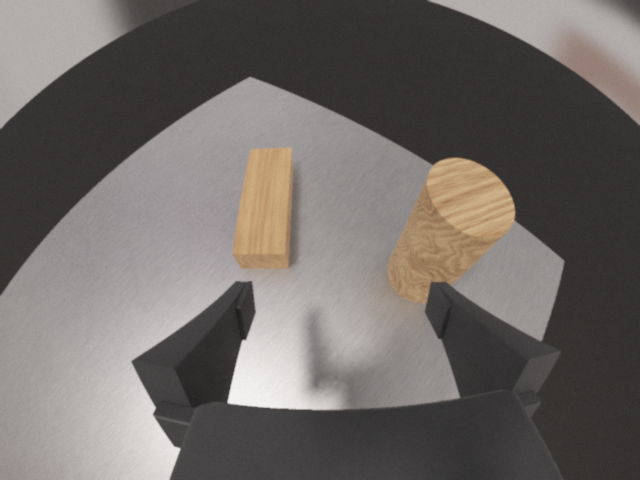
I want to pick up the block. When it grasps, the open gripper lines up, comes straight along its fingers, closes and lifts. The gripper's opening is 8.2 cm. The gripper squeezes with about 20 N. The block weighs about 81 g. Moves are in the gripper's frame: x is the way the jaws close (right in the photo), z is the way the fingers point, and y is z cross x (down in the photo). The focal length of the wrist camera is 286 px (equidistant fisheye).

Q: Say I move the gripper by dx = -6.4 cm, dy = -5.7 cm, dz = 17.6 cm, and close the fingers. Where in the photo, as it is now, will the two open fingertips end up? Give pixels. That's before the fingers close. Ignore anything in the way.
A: [229, 152] and [309, 150]

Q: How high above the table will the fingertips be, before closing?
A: 2.6 cm

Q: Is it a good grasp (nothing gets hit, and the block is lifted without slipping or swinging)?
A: Yes
